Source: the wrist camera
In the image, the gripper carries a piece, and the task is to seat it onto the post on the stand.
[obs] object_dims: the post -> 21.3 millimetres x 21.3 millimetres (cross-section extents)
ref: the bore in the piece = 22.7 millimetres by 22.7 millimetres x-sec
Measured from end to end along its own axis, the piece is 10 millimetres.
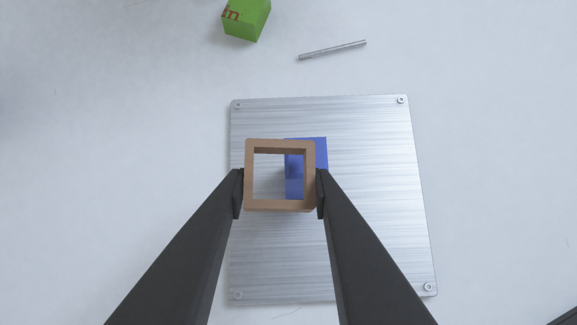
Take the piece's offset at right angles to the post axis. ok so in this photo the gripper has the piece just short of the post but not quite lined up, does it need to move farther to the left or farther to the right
farther to the right

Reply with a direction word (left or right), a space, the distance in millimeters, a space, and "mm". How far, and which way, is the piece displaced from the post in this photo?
left 12.7 mm

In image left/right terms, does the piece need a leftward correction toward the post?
No

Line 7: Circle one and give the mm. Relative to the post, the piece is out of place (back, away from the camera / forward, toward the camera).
Forward, toward the camera, 14.4 mm

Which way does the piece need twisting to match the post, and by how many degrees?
Counterclockwise, 2°

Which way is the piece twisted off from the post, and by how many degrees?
Clockwise, 2°

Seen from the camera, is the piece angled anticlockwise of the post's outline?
No

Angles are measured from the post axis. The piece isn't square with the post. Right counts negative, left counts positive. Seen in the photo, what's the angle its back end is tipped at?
-6°

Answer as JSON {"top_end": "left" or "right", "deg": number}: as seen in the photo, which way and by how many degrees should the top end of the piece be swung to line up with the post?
{"top_end": "left", "deg": 6}
